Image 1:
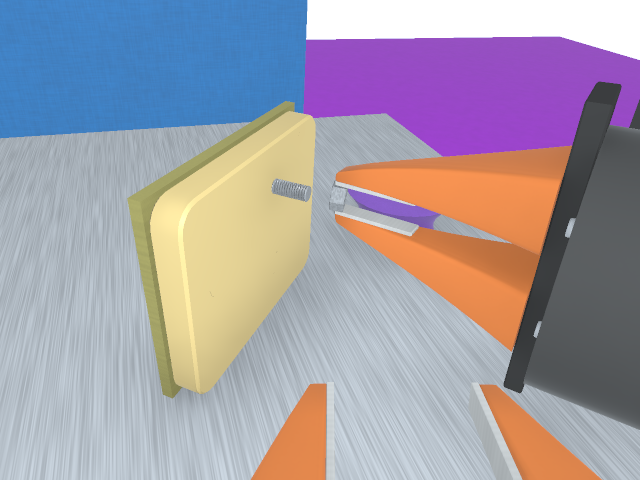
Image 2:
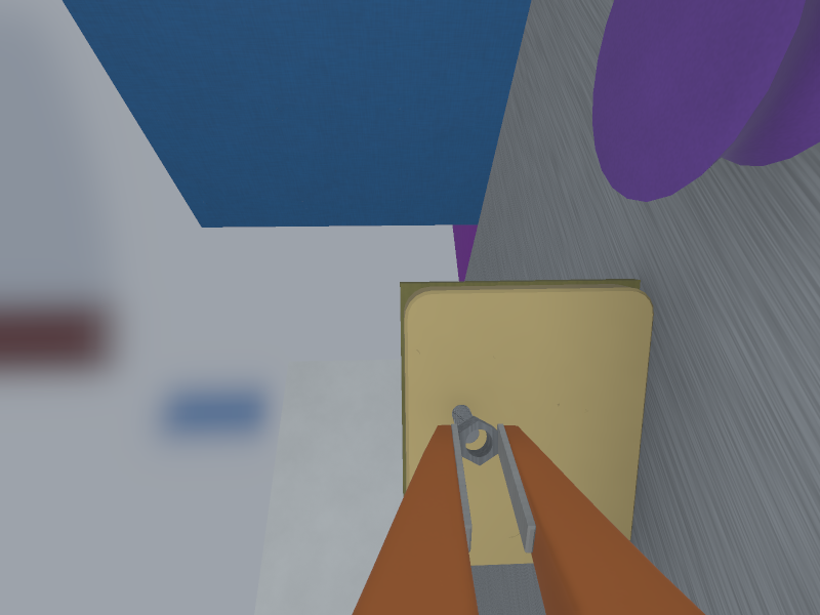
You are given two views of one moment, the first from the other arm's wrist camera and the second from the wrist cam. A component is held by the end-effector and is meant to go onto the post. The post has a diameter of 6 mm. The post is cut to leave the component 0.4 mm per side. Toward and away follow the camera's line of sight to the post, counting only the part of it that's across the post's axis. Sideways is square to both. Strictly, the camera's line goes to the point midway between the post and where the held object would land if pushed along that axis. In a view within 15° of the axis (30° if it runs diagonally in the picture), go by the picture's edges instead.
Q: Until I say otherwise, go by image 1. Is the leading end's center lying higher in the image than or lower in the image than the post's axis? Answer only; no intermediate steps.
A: higher

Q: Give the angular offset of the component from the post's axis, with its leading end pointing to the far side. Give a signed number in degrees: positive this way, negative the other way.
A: -11.5

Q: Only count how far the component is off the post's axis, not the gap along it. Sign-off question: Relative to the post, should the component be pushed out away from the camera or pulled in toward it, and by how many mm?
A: In toward the camera, 2.8 mm

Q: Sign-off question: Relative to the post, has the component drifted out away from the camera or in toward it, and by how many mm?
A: Out away from the camera, 2.8 mm

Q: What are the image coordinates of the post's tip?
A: (308, 194)

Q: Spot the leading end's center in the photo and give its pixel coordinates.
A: (331, 194)

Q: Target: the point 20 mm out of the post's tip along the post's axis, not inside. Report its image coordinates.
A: (361, 207)

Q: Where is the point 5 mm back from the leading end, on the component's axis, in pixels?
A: (345, 197)

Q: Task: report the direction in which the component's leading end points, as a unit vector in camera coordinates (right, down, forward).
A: [-0.97, -0.21, 0.10]

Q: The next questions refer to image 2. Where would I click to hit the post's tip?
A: (468, 434)

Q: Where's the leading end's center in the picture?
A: (473, 436)

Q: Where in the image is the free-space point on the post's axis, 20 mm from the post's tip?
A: (484, 476)

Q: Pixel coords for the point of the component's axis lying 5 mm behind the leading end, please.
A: (479, 443)

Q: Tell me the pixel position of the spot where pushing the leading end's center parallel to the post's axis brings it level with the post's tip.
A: (468, 423)

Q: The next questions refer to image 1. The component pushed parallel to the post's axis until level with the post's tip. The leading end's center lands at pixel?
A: (312, 189)

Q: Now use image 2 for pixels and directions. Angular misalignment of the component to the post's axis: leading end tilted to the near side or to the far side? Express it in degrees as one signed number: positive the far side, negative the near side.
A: +9.2

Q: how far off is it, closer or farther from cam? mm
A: closer, 3.2 mm

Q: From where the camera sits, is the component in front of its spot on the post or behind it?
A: in front
